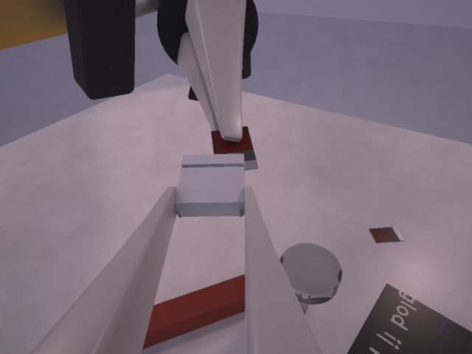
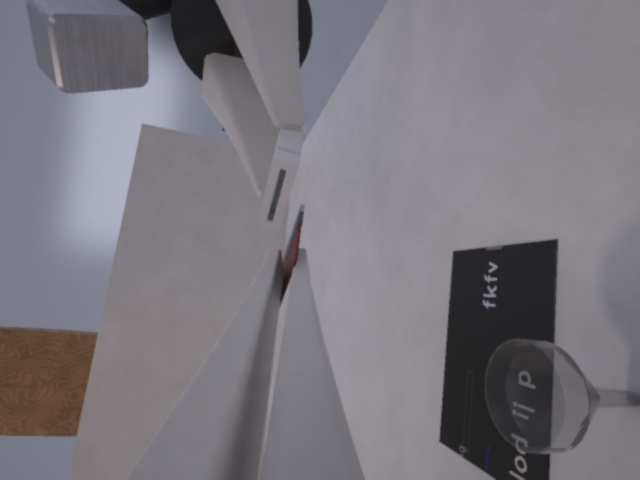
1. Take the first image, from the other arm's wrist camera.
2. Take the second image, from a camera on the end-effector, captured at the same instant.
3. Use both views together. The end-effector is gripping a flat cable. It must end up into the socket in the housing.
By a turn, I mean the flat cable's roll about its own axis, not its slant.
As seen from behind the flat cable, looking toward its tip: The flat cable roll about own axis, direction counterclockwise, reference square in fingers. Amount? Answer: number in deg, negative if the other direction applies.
-22
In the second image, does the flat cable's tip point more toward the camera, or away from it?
Away
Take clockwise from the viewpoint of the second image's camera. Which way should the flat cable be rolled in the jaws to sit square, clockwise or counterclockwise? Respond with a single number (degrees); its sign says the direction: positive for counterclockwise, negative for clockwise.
22
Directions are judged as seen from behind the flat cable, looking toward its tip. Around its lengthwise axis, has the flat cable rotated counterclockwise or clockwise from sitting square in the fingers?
Clockwise
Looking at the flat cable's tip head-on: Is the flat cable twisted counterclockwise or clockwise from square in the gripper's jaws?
Counterclockwise
